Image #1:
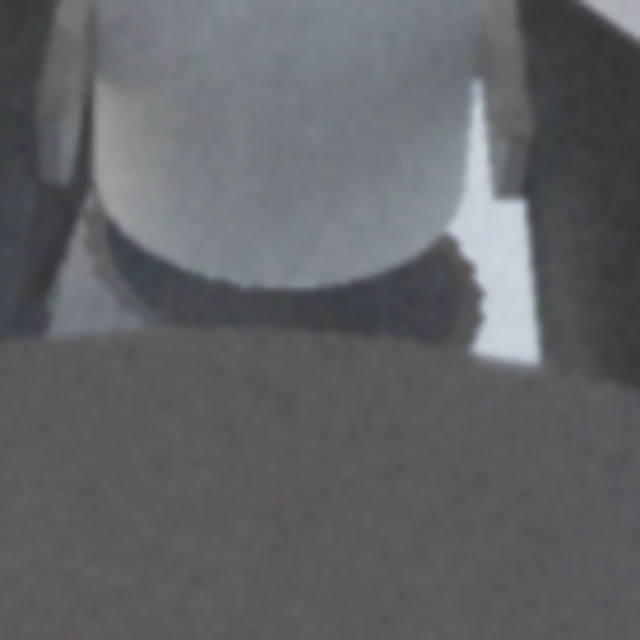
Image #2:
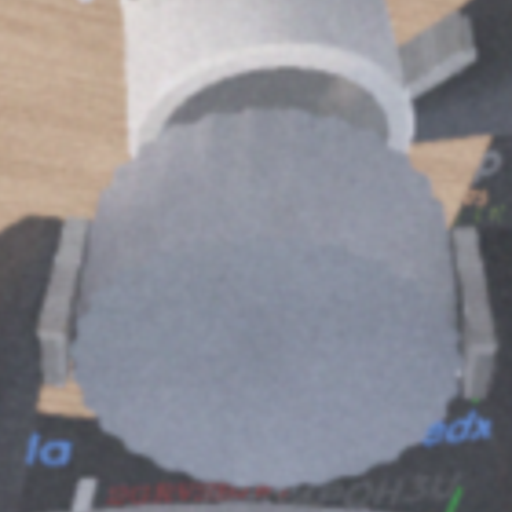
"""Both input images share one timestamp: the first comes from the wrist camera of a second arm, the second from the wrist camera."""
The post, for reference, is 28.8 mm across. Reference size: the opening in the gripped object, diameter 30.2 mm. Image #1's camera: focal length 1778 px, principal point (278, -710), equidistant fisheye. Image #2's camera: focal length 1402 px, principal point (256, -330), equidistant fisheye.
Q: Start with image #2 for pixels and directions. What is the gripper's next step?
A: Swing the gripped object's back end 6.2° right and 11.0° away from the camera, pivoting on its leading end. Shift the gripped object 1.7 mm right and 2.3 mm towards the camera. Then guide it straight on.
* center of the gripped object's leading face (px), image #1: (286, 258)
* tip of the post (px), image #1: (281, 178)
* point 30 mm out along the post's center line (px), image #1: (269, 440)
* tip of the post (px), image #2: (273, 146)
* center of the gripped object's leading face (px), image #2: (270, 245)
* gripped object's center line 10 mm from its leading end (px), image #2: (267, 318)
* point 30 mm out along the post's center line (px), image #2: (310, 399)
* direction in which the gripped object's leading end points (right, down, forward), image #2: [0.03, -0.34, 0.94]
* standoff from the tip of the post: 10.7 mm
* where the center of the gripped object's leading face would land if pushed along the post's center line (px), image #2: (259, 162)
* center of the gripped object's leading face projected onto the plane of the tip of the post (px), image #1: (291, 158)
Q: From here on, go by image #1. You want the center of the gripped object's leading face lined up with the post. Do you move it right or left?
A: left
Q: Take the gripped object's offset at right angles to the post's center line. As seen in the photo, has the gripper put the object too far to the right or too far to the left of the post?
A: It has put it too far to the right.
